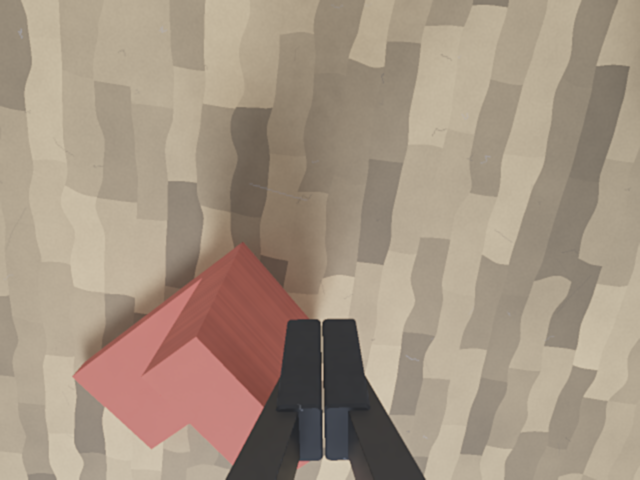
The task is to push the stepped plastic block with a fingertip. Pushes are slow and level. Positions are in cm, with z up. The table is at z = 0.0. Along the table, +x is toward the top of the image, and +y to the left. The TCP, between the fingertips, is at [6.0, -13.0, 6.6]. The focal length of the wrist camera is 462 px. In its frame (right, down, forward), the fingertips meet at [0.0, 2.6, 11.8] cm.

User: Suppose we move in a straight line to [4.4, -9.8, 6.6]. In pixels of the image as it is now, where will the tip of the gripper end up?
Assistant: [201, 394]

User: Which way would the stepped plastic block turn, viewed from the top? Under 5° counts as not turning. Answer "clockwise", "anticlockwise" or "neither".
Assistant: anticlockwise

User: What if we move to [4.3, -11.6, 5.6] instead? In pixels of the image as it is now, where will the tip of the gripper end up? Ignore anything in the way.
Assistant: [271, 377]

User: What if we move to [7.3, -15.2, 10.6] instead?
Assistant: [458, 401]
